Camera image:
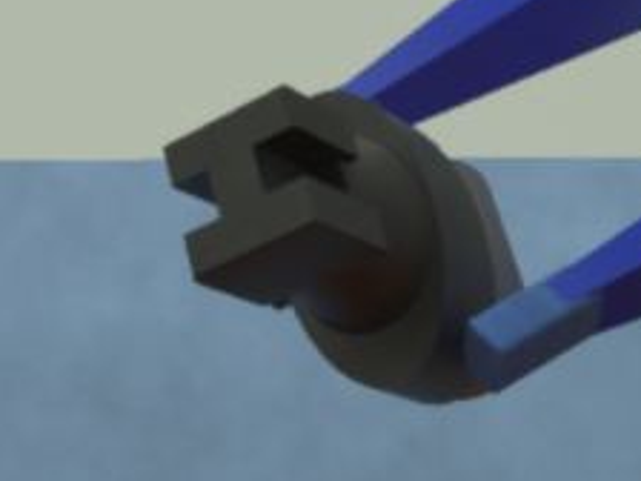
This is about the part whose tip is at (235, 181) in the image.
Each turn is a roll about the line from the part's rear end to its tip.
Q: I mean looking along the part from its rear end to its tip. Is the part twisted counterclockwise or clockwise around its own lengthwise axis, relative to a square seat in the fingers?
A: counterclockwise
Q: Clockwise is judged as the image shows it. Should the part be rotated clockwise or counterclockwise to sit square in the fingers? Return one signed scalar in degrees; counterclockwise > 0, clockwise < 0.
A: +28.7
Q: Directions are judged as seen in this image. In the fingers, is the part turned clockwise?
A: yes
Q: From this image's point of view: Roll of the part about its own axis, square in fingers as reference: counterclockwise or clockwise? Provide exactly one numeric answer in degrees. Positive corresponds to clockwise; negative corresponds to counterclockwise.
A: +28.7
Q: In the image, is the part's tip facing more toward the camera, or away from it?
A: toward
